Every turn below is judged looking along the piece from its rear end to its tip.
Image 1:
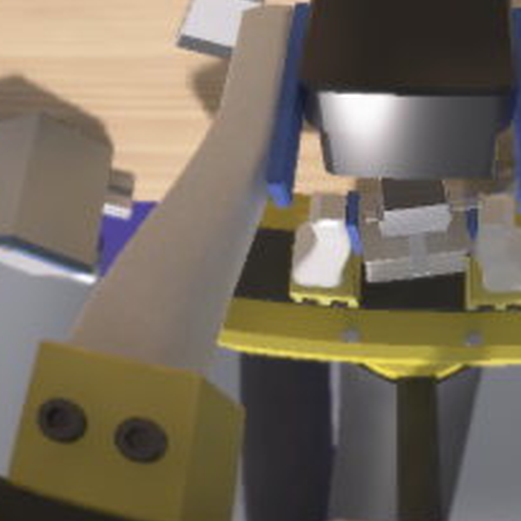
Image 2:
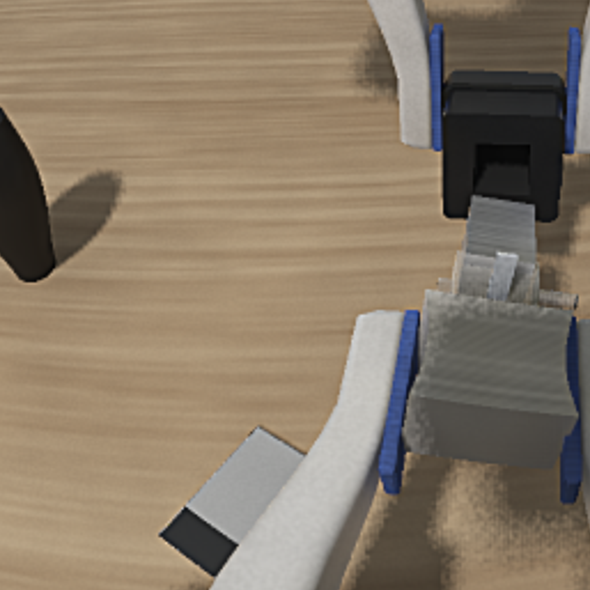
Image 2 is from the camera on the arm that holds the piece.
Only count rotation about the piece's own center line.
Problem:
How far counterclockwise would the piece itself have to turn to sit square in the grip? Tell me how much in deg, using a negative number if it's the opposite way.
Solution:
9
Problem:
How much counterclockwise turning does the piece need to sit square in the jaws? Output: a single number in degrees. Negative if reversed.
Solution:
9
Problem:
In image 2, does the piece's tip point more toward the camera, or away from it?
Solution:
away
